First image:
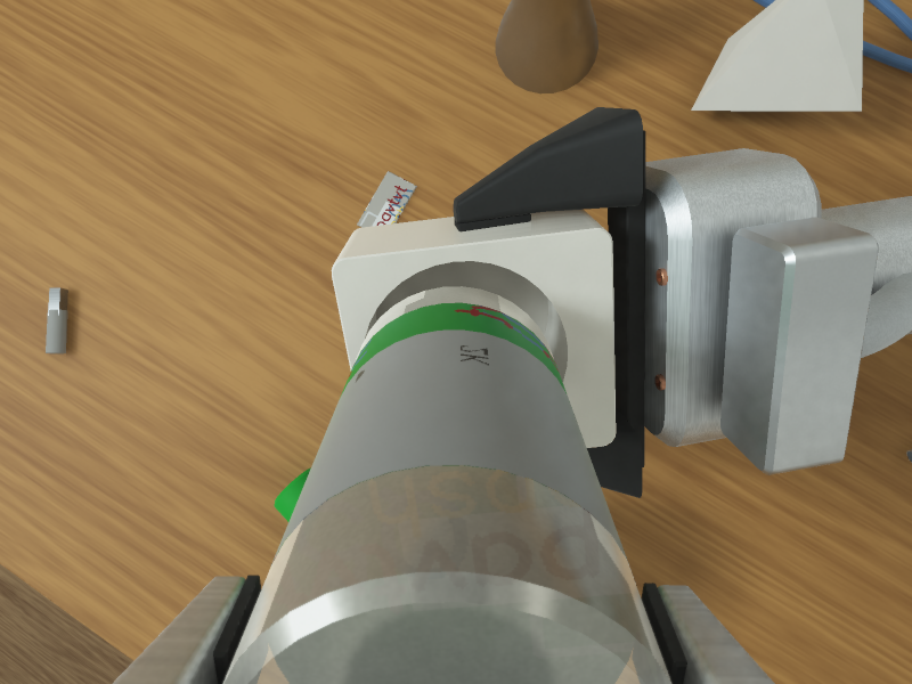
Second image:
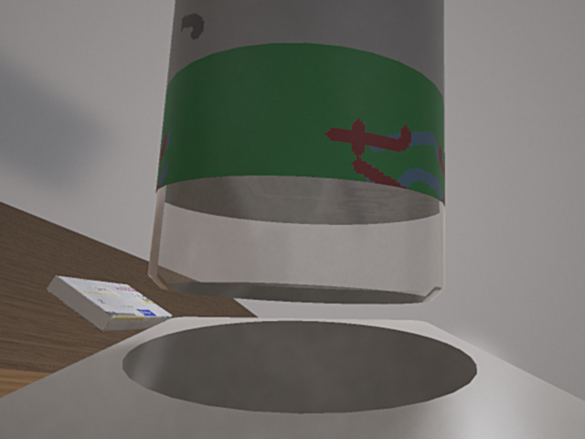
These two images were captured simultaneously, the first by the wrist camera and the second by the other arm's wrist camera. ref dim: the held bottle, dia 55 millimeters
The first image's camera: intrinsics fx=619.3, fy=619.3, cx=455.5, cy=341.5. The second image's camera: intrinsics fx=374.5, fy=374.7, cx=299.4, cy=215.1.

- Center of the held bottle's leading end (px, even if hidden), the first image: (455, 379)
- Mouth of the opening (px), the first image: (465, 360)
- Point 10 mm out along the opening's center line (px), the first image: (466, 375)
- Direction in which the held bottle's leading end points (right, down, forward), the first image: [0.01, -0.36, 0.93]
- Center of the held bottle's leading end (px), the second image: (296, 290)
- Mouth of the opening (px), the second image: (299, 347)
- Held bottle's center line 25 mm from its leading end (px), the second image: (302, 167)
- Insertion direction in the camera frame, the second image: [-0.01, 0.99, -0.11]
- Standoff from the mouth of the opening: 10 mm
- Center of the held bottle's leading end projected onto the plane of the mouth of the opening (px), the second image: (295, 343)
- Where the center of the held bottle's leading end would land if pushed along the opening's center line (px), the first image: (455, 364)
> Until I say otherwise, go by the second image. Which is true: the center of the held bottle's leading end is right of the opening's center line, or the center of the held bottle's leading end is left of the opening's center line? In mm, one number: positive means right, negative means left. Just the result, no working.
-1
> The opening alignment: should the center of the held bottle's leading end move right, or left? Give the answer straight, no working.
Right
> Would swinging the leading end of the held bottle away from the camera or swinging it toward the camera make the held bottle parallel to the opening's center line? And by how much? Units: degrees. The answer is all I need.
1° away
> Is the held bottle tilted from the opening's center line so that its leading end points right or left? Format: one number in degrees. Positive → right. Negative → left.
-2
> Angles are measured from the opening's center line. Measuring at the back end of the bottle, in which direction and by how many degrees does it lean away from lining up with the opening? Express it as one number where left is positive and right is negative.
-2°
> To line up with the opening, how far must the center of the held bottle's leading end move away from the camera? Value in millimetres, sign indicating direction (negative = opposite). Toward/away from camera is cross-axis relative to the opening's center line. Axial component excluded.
-3
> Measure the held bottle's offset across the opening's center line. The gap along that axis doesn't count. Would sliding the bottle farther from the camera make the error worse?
Yes
